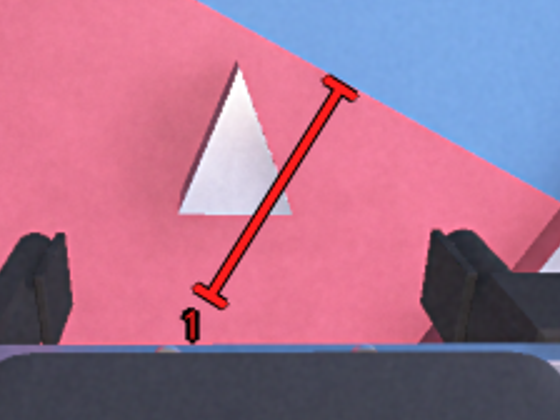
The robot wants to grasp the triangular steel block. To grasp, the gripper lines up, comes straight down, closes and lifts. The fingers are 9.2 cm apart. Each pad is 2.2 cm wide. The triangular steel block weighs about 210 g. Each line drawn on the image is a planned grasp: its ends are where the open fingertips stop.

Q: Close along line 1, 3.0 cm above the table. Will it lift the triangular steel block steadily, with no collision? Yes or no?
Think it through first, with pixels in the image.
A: Open fingertips: (210, 296) and (340, 88)
Way in: clear.
Between the pads: nothing. They close 0.7 cm short of it.
Answer: No
